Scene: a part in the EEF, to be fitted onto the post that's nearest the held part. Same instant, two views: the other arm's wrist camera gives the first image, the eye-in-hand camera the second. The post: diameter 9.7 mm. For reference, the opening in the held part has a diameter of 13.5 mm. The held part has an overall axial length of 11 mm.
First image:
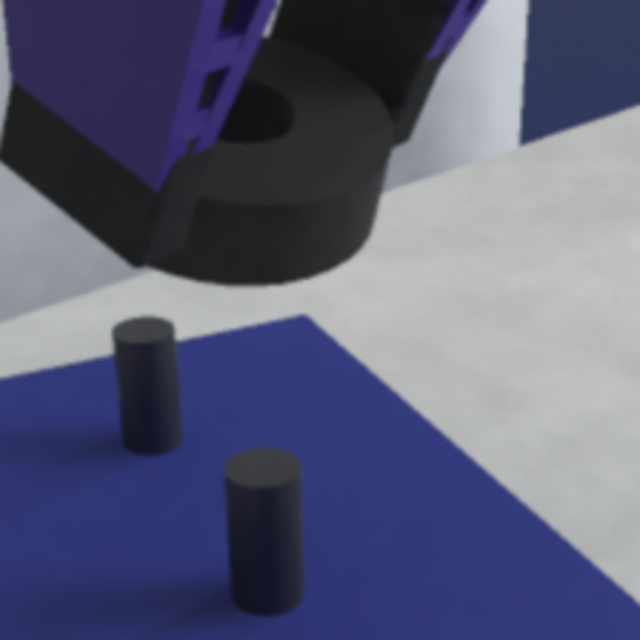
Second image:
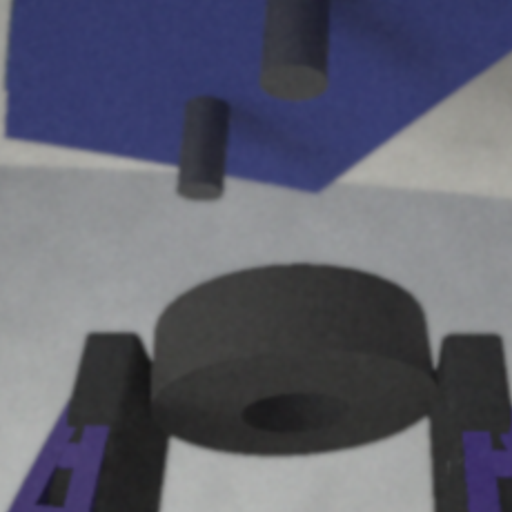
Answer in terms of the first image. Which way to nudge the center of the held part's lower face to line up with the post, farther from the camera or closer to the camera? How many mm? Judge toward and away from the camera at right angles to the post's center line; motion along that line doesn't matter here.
2.1 mm closer
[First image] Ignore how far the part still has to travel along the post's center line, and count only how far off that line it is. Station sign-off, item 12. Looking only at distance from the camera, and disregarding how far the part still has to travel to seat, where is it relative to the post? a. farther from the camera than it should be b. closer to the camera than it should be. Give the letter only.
a
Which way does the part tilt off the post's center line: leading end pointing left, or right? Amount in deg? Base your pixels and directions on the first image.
9° left
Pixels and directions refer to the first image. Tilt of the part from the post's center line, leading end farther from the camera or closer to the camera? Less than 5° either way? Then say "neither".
farther
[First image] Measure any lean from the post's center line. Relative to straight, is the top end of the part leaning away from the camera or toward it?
It leans 15 degrees toward the camera.
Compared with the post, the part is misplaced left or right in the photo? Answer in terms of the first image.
Left
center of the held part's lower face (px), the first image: (222, 190)
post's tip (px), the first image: (262, 467)
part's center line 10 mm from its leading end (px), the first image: (233, 113)
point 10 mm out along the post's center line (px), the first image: (259, 396)
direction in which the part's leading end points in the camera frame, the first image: [-0.17, 0.71, 0.69]
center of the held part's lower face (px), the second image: (290, 337)
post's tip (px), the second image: (293, 83)
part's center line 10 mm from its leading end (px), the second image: (295, 410)
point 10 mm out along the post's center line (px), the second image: (290, 146)
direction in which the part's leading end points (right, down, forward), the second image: [-0.10, -0.85, 0.52]
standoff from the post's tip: 35.2 mm
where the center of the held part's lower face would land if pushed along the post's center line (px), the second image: (298, 97)
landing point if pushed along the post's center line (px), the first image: (237, 459)
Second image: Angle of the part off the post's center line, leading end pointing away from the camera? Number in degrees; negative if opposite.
17
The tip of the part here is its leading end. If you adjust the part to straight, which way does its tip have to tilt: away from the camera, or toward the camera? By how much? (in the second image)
Toward the camera, 17 degrees
